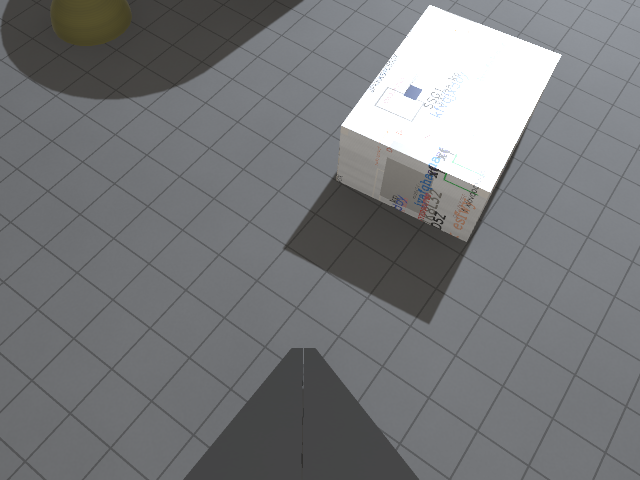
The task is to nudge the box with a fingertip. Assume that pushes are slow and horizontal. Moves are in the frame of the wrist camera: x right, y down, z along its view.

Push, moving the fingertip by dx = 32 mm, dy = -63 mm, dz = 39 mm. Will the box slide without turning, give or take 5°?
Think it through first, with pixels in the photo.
The push goes from (303, 364) to (402, 151).
In the photo, it goes mostly up.
The center of mass is at (447, 118). Projected to the push's height, it's at (442, 135).
The push's line passes left of the center of mass.
Pushing up, left of the center of mass, turns it clockwise.
Answer: No
